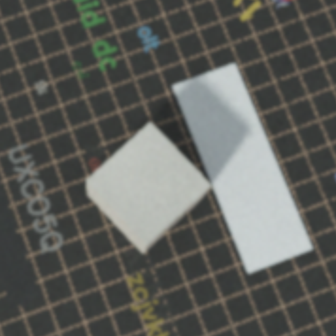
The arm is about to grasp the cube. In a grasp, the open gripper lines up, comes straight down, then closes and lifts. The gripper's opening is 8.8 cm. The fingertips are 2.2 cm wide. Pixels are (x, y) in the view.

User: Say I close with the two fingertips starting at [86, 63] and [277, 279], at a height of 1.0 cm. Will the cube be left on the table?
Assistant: No
